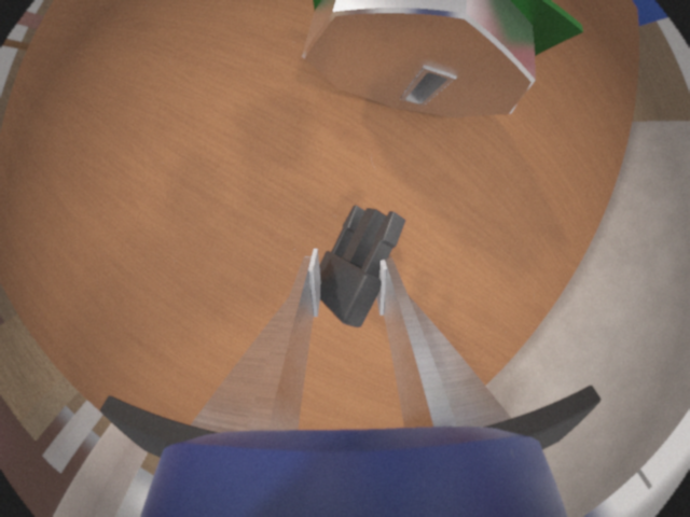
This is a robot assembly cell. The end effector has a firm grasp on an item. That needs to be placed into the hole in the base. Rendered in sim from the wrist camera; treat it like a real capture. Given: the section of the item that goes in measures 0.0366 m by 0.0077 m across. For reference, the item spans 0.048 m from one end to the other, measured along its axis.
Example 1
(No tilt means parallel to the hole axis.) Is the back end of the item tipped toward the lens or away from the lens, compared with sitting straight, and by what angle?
Toward the lens, 16°

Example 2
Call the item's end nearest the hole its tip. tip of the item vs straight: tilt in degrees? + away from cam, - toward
+16°

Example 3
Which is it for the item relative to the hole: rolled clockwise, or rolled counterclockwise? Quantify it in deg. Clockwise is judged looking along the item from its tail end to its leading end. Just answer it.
25° clockwise

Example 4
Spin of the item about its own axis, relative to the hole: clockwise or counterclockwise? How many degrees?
25° clockwise

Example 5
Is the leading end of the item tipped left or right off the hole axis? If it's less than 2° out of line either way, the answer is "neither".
Right

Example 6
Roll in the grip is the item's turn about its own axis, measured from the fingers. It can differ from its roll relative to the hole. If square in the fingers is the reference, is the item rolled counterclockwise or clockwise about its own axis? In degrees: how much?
31° clockwise
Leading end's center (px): [377, 211]
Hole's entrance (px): [424, 90]
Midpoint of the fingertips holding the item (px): [347, 269]
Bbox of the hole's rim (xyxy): [405, 71, 448, 104]
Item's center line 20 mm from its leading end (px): [358, 251]
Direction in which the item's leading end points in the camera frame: [0.44, -0.90, -0.04]
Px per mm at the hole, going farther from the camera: 0.8
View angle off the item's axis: 79°
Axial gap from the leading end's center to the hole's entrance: 61 mm
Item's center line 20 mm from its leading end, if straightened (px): [368, 253]
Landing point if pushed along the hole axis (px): [400, 85]
